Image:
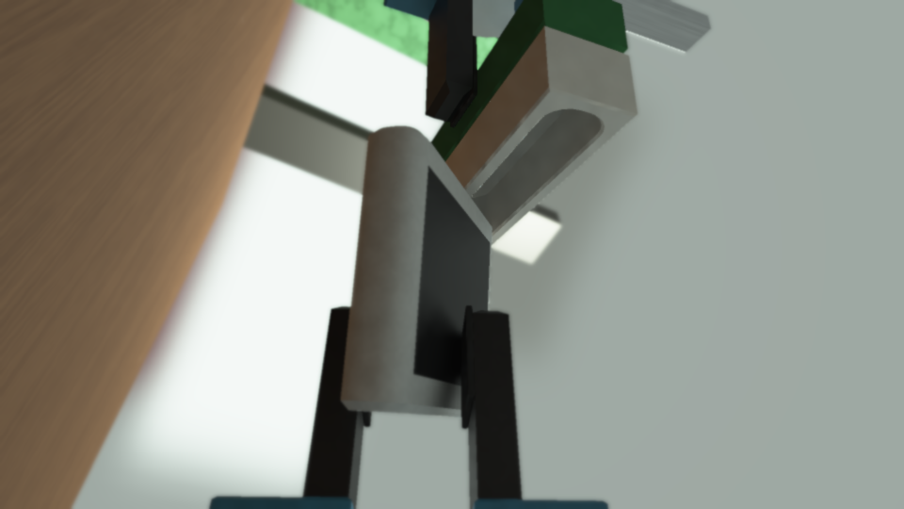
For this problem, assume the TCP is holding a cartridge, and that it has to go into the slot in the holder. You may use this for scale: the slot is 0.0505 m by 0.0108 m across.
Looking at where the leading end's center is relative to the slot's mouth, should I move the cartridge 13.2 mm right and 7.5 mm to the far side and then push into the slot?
Not yet. Tilt the cartridge's tail end 3° right and 9° to the near side, pivoting on its leading end. Roll it 39° clockwise, as seen from its tail end. Then make that move, and slide it straight in.

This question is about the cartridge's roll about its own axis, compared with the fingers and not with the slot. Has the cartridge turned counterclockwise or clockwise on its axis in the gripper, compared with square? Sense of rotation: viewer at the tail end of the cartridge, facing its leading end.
counterclockwise

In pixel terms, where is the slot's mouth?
(511, 188)

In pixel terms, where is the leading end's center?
(441, 186)

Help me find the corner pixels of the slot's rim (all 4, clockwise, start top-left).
(555, 105), (612, 122), (482, 243), (438, 235)

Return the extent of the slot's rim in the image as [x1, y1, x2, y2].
[438, 105, 612, 243]

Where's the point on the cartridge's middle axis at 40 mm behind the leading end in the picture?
(426, 414)

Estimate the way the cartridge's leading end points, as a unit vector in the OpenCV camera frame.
[0.05, -0.96, 0.28]

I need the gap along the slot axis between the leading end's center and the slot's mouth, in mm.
3.9 mm

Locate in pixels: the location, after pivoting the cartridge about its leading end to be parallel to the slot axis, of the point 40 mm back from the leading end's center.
(435, 411)

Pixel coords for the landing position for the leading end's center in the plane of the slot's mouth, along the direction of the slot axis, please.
(441, 167)

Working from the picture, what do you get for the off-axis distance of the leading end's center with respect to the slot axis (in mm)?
15.2 mm
